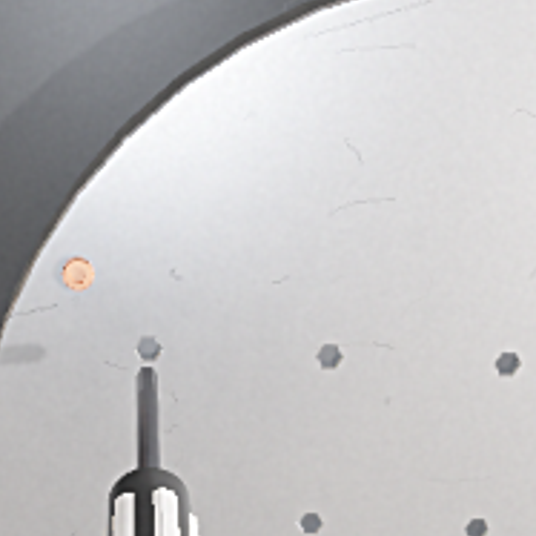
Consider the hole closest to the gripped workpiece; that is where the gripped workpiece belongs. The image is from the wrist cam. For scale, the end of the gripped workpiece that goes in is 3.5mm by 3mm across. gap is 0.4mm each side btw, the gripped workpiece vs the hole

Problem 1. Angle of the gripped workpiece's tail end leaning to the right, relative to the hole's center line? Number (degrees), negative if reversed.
-1

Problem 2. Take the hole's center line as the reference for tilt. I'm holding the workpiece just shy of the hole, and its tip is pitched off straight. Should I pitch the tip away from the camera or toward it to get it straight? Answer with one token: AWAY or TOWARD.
AWAY

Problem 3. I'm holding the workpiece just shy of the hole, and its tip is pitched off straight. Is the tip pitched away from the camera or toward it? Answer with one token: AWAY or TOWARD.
TOWARD

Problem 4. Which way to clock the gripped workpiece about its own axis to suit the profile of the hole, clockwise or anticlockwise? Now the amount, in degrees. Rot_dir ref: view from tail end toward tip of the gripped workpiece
Unclear from this view: probably between 29° clockwise and 5° anticlockwise. A closer look or another angle would help.
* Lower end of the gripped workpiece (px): (147, 374)
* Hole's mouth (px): (148, 349)
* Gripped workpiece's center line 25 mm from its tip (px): (148, 437)
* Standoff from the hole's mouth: 15.3 mm
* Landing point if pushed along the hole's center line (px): (145, 349)
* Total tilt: 5°
